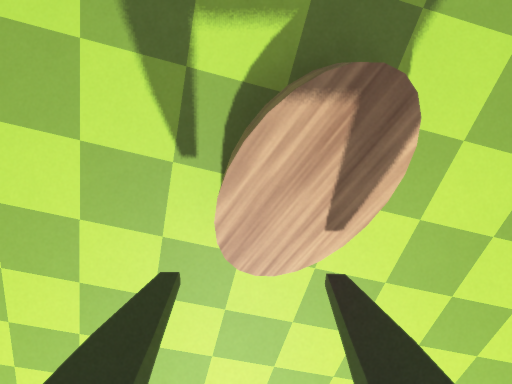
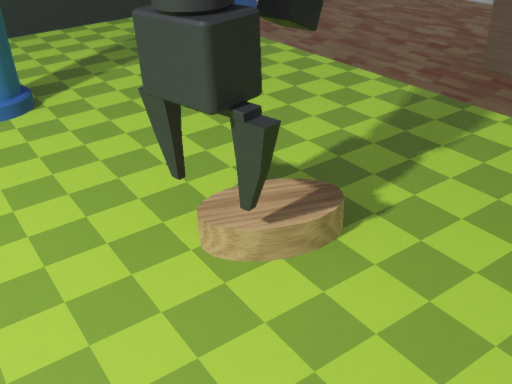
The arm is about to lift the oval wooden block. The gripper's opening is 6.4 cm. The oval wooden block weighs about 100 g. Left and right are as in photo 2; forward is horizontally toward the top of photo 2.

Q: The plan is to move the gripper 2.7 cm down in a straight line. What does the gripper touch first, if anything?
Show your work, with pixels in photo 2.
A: Path of the gripper's tip: (211, 192) to (214, 222)
Height above the table: 4.4 cm to 1.8 cm
After 1.8 cm, a finger hits the oval wooden block at (253, 228).
Answer: The oval wooden block
